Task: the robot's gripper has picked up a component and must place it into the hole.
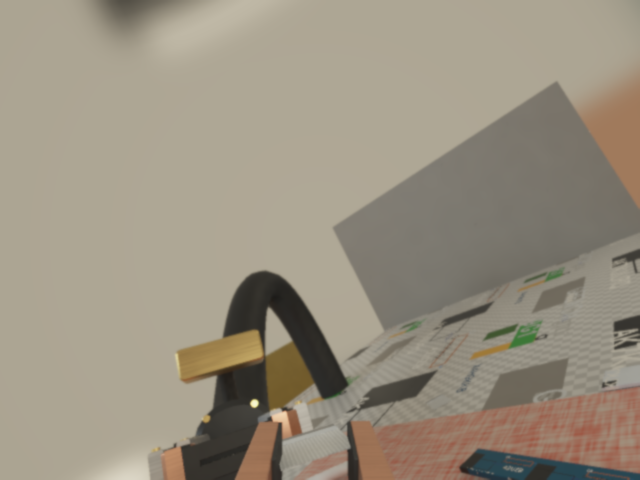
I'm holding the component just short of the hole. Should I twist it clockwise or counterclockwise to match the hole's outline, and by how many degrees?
Counterclockwise, 2 degrees.

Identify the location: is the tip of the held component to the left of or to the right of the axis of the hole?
Right

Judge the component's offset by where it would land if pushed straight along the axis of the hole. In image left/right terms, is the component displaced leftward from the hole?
No

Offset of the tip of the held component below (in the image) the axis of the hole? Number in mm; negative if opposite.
-8

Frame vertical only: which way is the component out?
Toward the top

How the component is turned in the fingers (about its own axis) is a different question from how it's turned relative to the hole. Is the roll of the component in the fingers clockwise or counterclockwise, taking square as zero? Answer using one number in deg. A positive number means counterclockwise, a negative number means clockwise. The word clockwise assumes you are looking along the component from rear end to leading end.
14

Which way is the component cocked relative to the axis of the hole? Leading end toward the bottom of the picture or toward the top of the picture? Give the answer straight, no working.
Up

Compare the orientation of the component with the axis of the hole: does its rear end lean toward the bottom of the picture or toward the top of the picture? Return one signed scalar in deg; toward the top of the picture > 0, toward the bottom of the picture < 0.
-10
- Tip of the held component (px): (304, 433)
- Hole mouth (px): (231, 452)
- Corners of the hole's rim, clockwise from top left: (199, 460), (259, 440), (260, 444), (200, 465)
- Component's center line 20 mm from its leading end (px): (311, 444)
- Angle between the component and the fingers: 17°
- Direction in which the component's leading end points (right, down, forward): [-0.17, 0.27, 0.95]

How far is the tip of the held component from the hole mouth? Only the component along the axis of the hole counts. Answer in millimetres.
Can't tell exactly when looking along the axis: probably 18 to 38 mm. A side view would help.
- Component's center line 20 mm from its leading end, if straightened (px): (311, 434)
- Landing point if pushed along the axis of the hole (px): (297, 432)
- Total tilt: 10°
